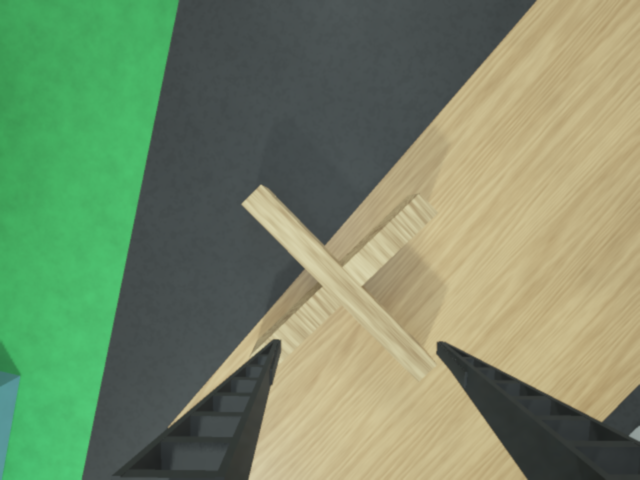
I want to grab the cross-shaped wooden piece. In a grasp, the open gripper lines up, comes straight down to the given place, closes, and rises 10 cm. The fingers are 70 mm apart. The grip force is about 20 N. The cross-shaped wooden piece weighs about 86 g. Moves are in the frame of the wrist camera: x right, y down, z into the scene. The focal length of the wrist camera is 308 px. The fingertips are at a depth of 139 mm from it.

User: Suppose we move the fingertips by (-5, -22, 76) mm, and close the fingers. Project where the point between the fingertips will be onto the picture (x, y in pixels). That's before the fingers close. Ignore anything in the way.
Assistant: (337, 277)

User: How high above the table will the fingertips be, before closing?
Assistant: 13 mm

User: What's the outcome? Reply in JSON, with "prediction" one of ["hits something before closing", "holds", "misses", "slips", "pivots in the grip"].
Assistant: {"prediction": "holds"}
